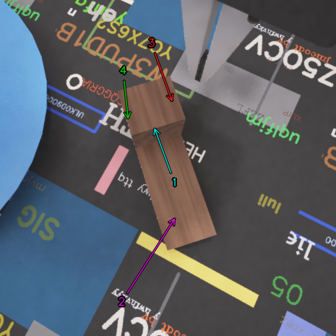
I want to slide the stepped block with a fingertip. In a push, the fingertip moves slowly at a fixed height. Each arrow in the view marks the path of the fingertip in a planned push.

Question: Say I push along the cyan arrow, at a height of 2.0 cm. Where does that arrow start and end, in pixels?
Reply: From (170, 172) to (154, 128)

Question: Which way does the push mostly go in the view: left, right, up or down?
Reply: up

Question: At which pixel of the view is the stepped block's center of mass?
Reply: (161, 149)

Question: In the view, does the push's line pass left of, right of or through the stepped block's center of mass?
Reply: Through it

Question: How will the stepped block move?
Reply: It slides along with almost no turn.
